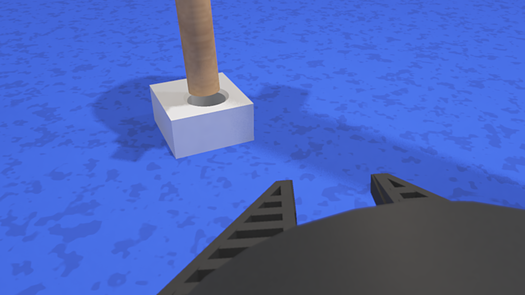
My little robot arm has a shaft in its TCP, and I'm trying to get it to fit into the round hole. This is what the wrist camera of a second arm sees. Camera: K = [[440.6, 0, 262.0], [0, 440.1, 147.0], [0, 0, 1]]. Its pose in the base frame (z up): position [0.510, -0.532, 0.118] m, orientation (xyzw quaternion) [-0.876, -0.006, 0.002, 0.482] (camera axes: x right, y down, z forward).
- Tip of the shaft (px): (204, 90)
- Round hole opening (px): (206, 96)
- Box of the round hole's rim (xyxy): [186, 88, 225, 105]
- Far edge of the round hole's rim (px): (205, 88)
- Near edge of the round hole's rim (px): (206, 105)
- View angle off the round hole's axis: 65°
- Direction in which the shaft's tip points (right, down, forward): [0.05, 0.86, 0.51]
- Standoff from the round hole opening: 5.8 mm
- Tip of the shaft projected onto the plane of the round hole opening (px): (205, 98)
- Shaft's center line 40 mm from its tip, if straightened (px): (199, 21)
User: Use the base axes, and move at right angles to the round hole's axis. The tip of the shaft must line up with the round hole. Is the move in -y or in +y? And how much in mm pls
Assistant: +y, 3.4 mm
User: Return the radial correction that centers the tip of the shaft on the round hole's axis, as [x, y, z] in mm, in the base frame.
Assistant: [0.4, 3.4, 0.0]
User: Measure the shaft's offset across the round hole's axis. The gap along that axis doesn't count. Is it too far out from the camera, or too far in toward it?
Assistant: Too far in toward the camera, 3.3 mm.
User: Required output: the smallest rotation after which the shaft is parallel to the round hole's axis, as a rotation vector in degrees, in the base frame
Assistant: [2, 3, 0]
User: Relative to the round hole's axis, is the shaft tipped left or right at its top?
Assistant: Left
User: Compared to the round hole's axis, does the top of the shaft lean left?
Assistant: Yes
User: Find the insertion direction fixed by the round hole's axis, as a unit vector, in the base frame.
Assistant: [0.00, 0.00, -1.00]
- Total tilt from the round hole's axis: 4°
